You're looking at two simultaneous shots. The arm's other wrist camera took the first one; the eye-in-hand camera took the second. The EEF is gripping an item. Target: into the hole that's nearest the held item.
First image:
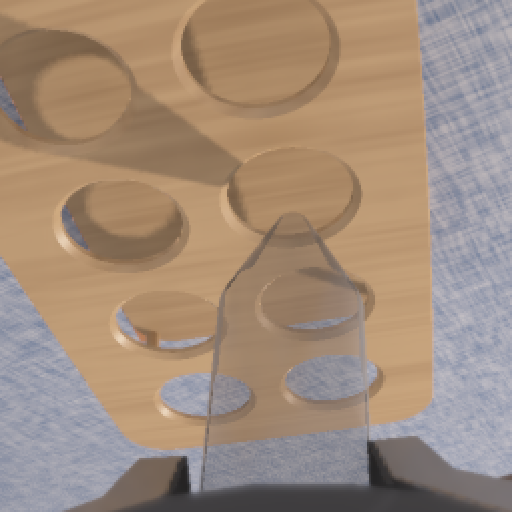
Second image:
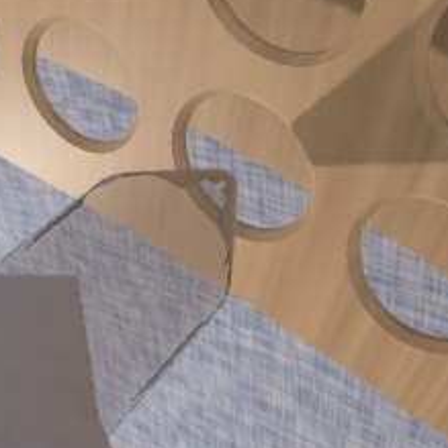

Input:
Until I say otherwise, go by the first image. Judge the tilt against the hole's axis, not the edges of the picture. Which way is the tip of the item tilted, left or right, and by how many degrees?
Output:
Right, 4 degrees
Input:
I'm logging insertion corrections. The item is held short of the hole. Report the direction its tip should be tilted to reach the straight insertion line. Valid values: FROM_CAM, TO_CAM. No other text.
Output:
TO_CAM
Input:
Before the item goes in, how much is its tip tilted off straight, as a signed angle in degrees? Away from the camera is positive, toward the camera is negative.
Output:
+5°
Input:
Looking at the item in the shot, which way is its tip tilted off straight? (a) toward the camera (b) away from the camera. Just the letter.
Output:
b
